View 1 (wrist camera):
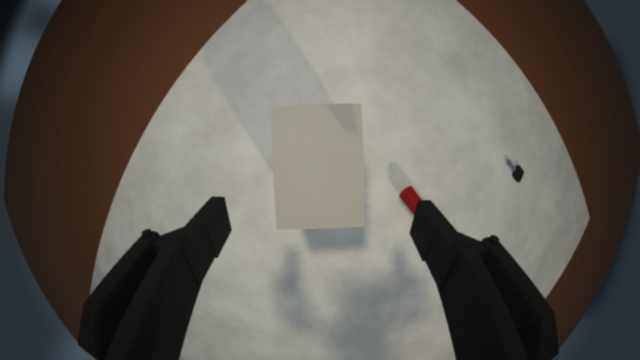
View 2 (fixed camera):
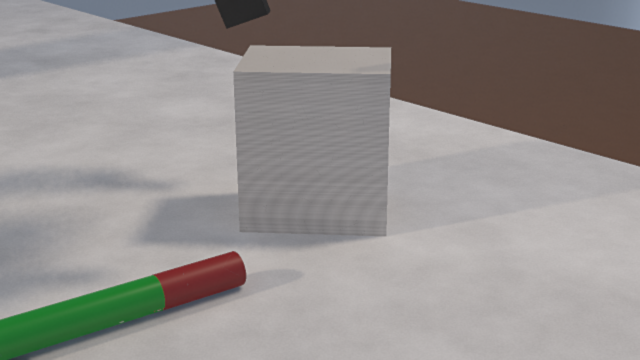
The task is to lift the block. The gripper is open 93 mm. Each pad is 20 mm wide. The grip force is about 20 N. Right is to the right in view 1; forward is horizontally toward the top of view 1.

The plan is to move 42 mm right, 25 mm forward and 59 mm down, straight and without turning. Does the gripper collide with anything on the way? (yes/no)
yes
